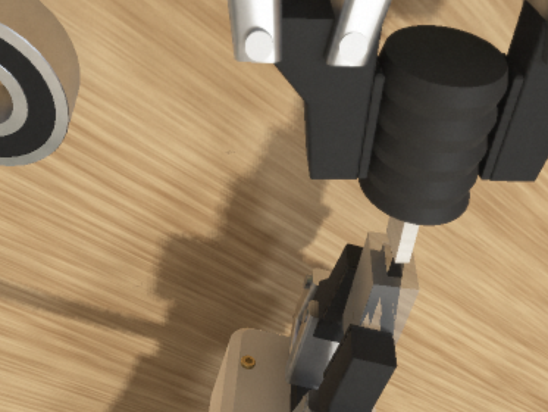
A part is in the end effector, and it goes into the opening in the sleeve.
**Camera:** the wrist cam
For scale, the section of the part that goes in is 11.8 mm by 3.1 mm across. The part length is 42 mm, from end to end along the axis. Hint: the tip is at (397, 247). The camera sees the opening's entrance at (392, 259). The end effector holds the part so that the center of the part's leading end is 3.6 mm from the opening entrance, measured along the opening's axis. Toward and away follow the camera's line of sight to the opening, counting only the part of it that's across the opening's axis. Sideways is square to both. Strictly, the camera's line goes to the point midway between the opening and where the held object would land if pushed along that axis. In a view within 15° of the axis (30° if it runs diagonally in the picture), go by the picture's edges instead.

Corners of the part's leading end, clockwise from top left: (386, 232), (399, 232), (408, 262), (394, 262)
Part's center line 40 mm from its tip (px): (441, 65)
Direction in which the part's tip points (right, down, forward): [-0.01, 0.68, 0.73]
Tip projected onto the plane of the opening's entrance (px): (392, 259)
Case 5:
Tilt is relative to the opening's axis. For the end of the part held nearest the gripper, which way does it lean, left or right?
left
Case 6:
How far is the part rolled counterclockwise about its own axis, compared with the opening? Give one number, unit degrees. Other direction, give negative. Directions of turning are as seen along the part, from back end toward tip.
4.7
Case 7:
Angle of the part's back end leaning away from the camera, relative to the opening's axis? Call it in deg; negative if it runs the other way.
0.1
